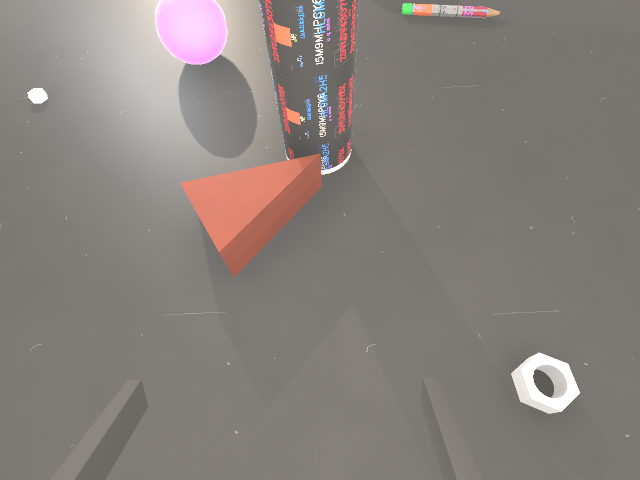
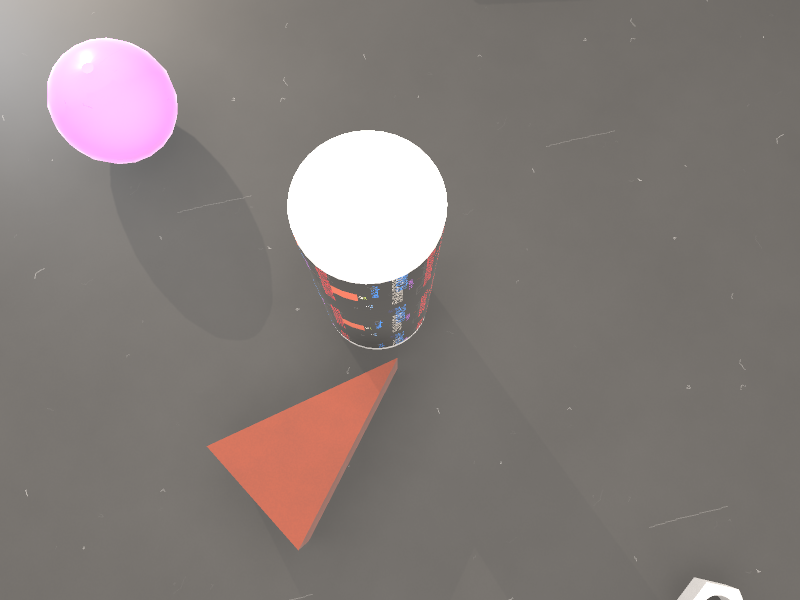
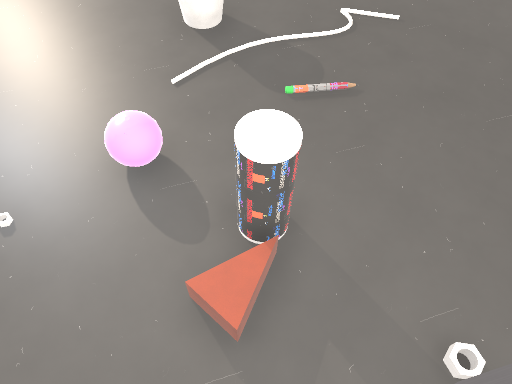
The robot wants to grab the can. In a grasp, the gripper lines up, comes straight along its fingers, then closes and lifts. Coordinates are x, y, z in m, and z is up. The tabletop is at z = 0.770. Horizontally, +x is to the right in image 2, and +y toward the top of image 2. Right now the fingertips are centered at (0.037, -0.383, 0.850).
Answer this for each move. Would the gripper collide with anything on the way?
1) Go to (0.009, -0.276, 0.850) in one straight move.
No.
